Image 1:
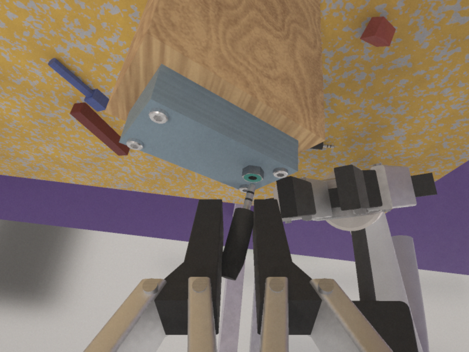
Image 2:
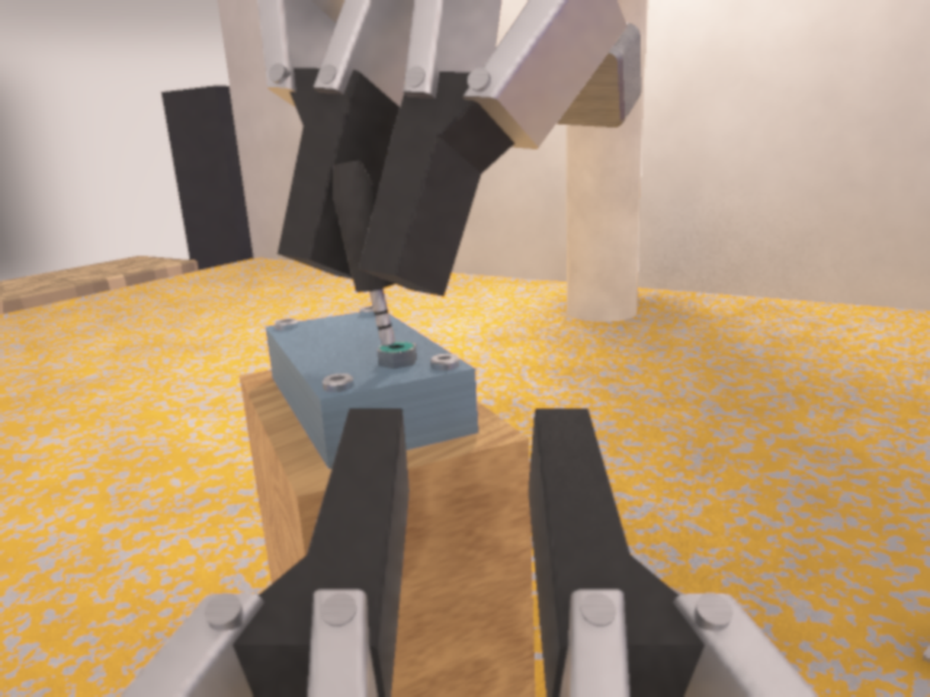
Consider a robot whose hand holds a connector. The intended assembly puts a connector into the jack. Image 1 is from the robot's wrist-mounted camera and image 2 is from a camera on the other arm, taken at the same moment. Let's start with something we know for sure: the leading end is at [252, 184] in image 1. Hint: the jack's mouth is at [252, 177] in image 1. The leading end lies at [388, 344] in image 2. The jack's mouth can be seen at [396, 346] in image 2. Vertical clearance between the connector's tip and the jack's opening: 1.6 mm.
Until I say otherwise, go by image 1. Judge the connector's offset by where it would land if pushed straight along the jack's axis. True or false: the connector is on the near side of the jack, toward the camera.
False
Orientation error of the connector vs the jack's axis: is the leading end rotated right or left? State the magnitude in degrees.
right, 9°
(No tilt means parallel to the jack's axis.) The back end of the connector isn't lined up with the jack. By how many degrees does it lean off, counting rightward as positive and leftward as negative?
-9°
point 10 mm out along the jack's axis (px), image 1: [250, 198]
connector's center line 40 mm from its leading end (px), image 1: [230, 271]
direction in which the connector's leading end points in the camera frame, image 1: [0.25, -0.87, 0.43]
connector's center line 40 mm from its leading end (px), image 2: [350, 175]
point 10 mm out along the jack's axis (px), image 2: [393, 307]
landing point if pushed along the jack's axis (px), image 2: [389, 351]
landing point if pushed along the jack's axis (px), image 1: [252, 181]
